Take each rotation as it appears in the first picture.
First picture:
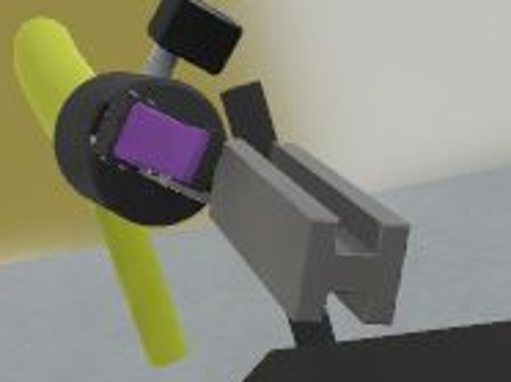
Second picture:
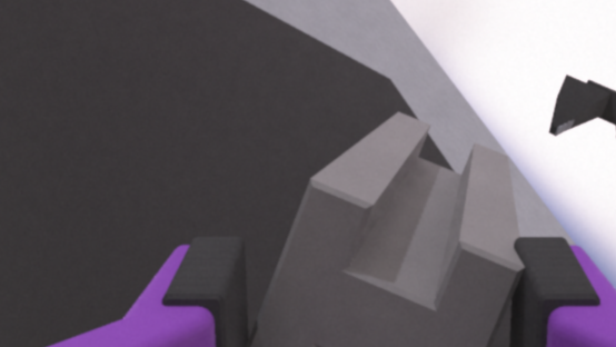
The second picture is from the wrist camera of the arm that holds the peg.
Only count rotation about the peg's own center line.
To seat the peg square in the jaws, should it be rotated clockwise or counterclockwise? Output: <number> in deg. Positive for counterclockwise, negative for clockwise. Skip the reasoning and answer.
-21
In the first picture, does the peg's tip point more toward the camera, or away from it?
Toward
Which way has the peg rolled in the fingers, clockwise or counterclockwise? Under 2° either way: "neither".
Counterclockwise
